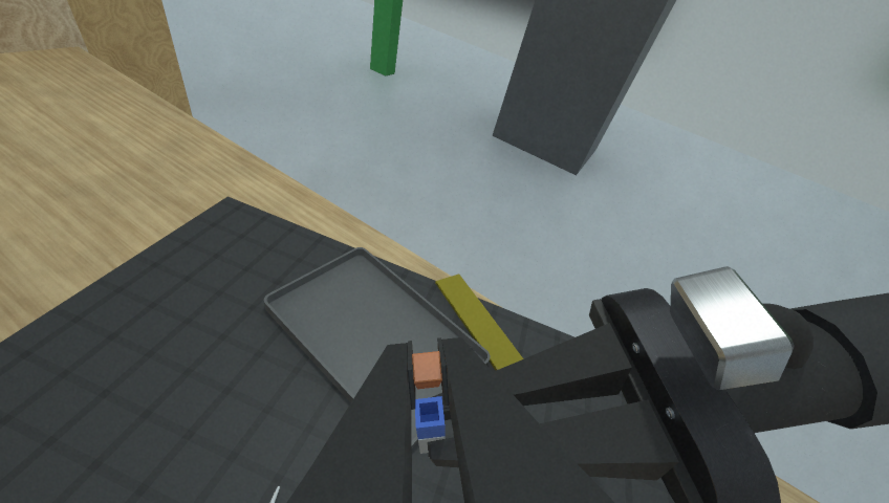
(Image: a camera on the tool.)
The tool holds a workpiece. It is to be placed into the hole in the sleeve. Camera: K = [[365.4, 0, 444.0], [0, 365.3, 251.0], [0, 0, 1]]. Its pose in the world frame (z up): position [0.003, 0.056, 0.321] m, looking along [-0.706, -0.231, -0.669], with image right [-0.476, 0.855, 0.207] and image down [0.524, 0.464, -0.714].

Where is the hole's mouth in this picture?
(429, 411)
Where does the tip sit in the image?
(427, 376)
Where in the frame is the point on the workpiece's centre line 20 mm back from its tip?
(427, 372)
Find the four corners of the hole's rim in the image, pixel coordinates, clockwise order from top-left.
(419, 403), (437, 401), (439, 420), (420, 422)
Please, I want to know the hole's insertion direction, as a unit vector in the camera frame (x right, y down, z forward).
[0.00, 0.69, 0.72]
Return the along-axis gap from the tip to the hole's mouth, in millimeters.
41
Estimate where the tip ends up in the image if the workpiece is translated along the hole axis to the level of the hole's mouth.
(430, 414)
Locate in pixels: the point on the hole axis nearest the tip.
(425, 374)
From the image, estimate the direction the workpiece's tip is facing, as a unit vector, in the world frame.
[-0.42, -0.06, -0.91]
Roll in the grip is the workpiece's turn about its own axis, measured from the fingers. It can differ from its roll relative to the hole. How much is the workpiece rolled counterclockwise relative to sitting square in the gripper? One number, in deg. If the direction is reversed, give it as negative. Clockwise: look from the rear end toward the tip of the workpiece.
0
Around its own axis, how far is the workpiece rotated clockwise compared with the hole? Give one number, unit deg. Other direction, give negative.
0
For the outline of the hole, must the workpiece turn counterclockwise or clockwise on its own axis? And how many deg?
0°
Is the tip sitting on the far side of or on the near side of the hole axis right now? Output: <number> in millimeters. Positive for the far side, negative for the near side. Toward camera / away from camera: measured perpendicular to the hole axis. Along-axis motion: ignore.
-1
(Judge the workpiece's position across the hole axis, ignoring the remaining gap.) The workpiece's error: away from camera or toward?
Toward the camera.
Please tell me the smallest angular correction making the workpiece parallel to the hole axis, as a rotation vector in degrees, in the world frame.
[12, -16, -4]
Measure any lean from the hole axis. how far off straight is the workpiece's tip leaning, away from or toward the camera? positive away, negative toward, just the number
+21°
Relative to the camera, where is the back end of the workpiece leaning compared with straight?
Toward the camera
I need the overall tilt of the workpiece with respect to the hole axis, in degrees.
21
